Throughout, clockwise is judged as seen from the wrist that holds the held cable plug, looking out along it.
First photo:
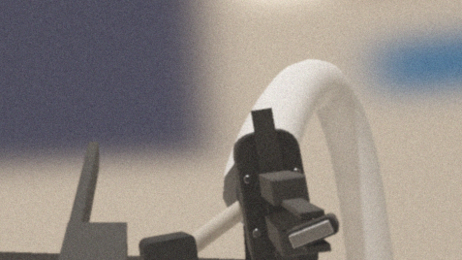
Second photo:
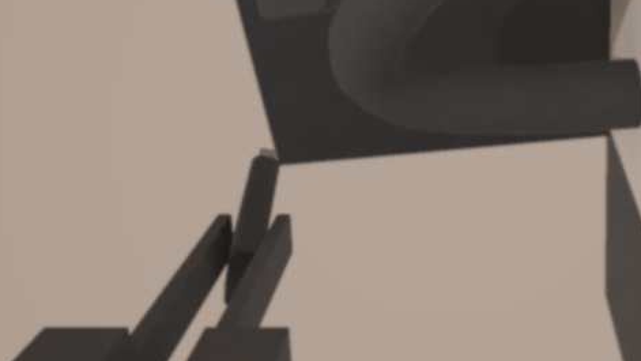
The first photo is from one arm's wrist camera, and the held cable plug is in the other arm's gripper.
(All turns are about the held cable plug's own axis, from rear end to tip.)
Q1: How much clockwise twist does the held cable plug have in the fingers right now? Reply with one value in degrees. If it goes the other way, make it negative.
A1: 15.9
